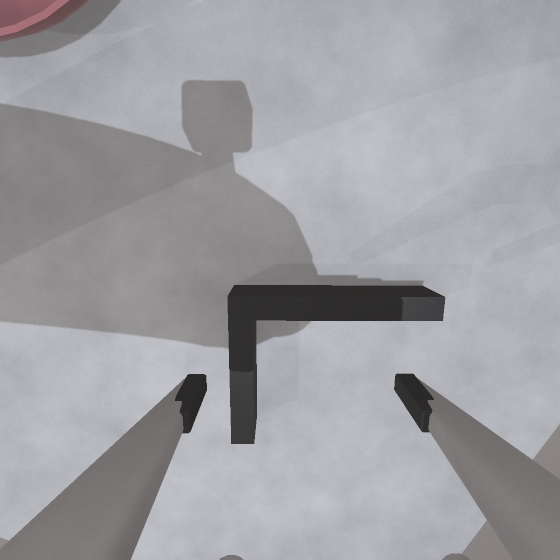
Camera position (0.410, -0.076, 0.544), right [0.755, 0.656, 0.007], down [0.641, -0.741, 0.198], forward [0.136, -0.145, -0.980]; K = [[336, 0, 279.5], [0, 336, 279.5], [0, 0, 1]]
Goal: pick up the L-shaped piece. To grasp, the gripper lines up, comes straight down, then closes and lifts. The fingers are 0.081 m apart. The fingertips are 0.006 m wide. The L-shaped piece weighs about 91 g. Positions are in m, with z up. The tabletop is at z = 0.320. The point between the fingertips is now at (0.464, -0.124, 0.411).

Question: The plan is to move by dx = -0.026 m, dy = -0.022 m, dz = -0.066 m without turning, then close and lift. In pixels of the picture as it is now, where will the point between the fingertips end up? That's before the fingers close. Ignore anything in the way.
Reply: (238, 330)

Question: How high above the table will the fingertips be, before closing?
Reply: 0.025 m

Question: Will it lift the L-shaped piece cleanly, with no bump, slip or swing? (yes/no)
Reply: yes

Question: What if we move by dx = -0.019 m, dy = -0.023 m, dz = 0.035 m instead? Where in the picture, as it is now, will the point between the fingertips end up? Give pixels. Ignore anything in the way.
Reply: (218, 446)

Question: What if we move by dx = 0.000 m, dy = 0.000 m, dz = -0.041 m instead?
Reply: (296, 345)
